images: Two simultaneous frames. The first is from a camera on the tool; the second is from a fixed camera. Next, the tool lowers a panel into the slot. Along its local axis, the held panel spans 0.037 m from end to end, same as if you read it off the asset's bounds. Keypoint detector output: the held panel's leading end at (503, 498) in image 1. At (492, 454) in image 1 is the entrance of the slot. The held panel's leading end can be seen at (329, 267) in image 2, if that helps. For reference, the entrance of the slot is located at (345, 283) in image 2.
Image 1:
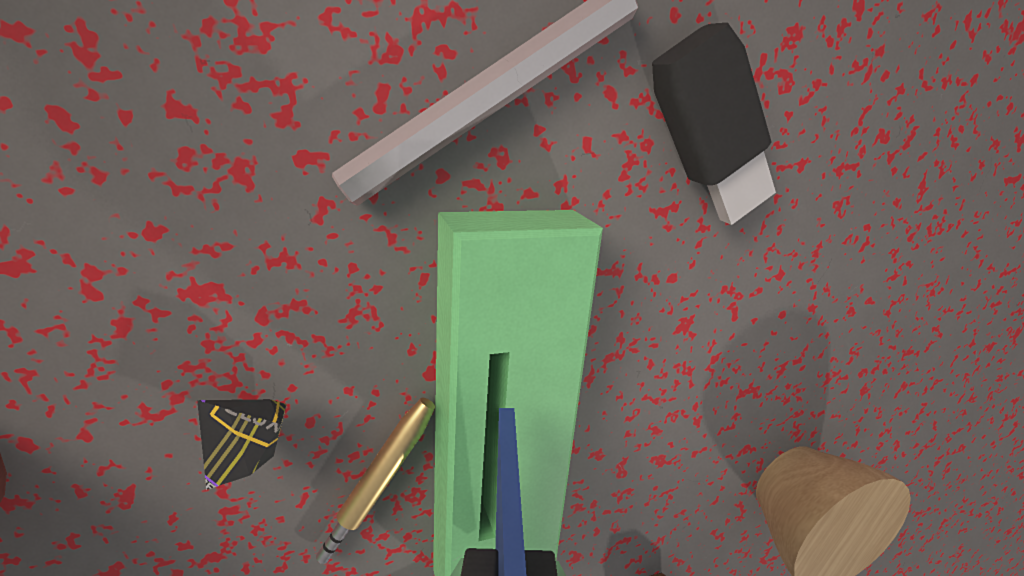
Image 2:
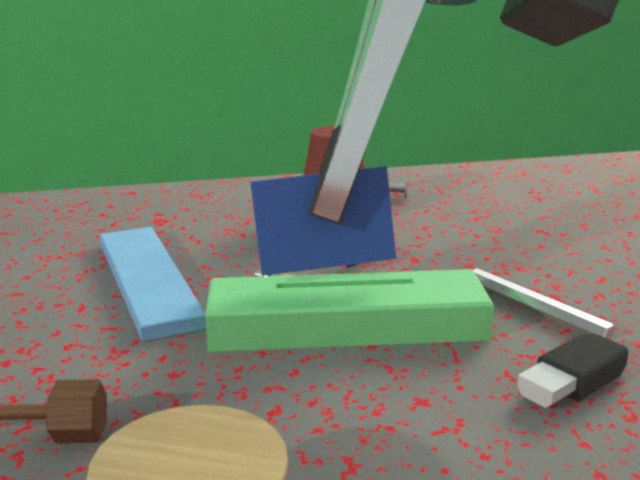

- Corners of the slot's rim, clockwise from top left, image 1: (489, 354), (509, 352), (495, 537), (478, 541)
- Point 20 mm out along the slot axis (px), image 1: (521, 518)
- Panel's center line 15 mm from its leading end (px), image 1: (505, 558)
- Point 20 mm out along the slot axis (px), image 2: (345, 237)
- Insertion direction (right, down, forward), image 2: [0.01, 0.93, 0.38]
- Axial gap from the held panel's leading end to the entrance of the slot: 7.7 mm
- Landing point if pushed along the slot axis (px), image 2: (329, 284)
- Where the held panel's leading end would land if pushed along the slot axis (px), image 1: (493, 475)
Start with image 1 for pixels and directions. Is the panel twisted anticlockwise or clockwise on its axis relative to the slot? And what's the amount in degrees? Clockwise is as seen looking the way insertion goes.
Anticlockwise, 3.0 deg
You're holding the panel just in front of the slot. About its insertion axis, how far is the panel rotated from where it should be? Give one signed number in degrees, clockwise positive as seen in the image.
-3.0°
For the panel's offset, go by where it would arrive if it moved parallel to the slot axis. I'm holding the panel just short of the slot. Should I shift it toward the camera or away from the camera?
I should shift it toward the camera.
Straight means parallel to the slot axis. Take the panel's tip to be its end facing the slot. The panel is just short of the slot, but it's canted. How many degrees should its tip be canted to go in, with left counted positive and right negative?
+16.6°
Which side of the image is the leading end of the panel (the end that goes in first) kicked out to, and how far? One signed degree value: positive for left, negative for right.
-16.6°
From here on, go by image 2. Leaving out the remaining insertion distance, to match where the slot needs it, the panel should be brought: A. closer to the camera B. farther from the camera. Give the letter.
B
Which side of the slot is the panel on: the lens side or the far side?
the lens side
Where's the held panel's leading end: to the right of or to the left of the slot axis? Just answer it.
Left
